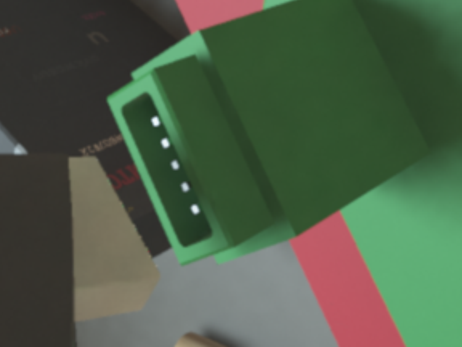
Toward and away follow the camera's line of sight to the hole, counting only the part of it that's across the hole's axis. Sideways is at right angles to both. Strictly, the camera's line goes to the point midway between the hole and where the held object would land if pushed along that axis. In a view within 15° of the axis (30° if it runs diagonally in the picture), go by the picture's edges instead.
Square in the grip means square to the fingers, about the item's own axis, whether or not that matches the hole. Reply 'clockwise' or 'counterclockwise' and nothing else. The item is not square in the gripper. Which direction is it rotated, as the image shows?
clockwise
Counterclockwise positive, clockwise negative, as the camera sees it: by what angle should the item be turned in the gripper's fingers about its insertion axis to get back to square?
22°
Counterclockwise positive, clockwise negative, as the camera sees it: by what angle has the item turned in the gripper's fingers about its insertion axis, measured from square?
-22°
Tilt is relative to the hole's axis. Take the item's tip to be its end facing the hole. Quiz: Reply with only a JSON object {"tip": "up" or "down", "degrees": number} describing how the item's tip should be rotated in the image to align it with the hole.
{"tip": "up", "degrees": 16}
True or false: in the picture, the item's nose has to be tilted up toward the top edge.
True
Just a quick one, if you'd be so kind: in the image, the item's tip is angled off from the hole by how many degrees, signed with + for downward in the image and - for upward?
+16°
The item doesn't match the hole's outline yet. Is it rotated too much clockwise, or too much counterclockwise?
It's rotated too much counterclockwise.
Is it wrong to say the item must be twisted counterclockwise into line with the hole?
Yes
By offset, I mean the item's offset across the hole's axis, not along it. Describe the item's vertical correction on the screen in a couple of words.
Move it up
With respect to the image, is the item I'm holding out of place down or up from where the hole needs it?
down
